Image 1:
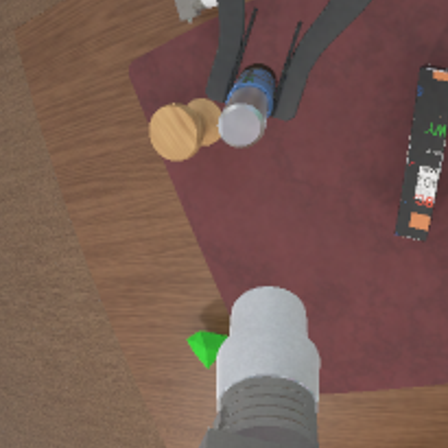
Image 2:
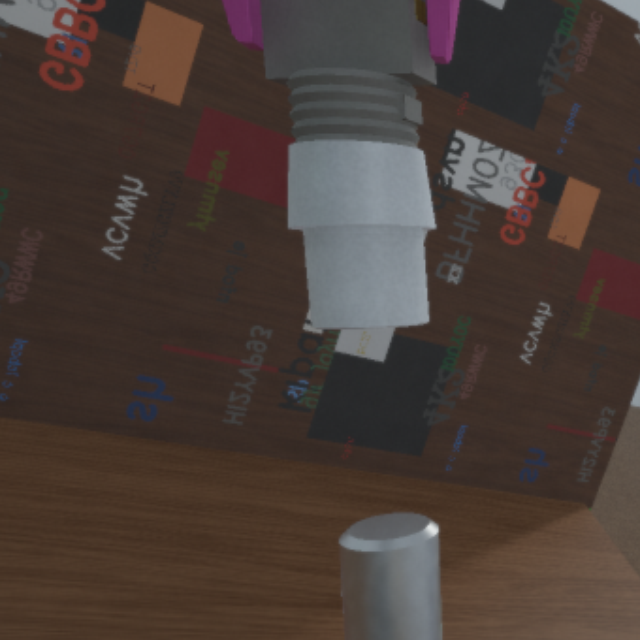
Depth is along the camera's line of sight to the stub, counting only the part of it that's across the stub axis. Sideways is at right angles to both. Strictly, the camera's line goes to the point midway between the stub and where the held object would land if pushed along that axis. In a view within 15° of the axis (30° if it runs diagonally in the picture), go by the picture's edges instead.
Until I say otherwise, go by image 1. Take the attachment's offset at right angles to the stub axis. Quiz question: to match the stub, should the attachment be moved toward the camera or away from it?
Toward it

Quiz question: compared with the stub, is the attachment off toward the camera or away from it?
Away from it

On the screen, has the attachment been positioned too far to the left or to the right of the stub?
It has been positioned too far to the right.

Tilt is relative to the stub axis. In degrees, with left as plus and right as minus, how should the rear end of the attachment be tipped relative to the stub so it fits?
+2.3°

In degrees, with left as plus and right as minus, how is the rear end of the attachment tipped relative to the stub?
-2.3°

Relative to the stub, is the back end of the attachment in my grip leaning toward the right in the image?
Yes

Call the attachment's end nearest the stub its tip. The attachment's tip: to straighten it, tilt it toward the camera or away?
Away, by 1.7°.
